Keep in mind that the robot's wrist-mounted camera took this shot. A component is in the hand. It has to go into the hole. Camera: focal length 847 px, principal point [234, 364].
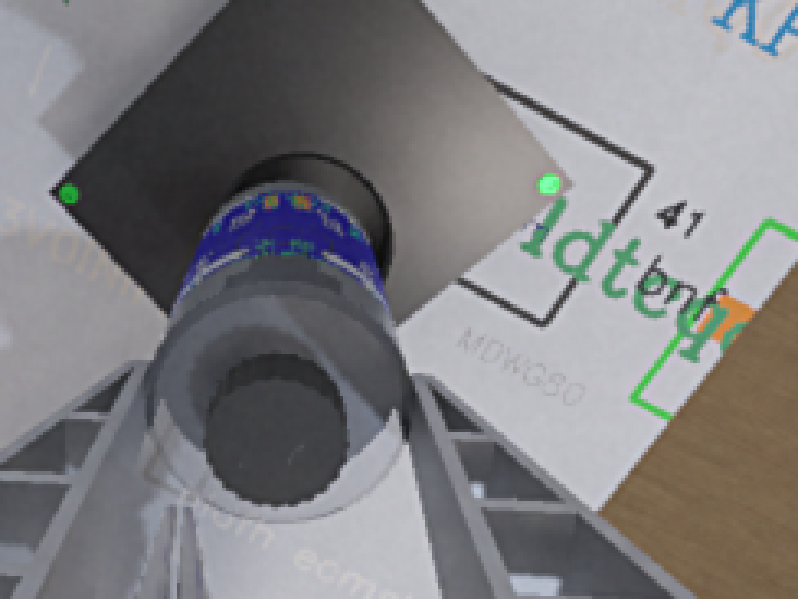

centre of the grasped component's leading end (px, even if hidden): [284, 267]
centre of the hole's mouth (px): [300, 246]
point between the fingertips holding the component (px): [278, 393]
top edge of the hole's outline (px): [302, 158]
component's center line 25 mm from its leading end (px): [283, 294]
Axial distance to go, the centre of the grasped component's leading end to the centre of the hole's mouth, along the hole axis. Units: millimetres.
Can't tell exactly from nearly end-on: probably 2 to 30 mm. A look from the side would settle it.
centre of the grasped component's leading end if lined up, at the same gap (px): [293, 266]
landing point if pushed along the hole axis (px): [291, 248]
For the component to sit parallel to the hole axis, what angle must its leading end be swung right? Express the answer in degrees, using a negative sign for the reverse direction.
+4
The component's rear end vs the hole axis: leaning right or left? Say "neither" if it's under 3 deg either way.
right
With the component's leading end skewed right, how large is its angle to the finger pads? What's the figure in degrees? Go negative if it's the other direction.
0
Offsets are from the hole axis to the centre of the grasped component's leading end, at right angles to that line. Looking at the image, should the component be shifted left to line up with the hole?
No
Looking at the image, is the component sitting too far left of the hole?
Yes
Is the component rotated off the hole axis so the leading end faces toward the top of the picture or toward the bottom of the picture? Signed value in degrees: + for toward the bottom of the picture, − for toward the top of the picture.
-3
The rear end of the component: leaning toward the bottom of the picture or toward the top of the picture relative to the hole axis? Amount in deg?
3 deg down
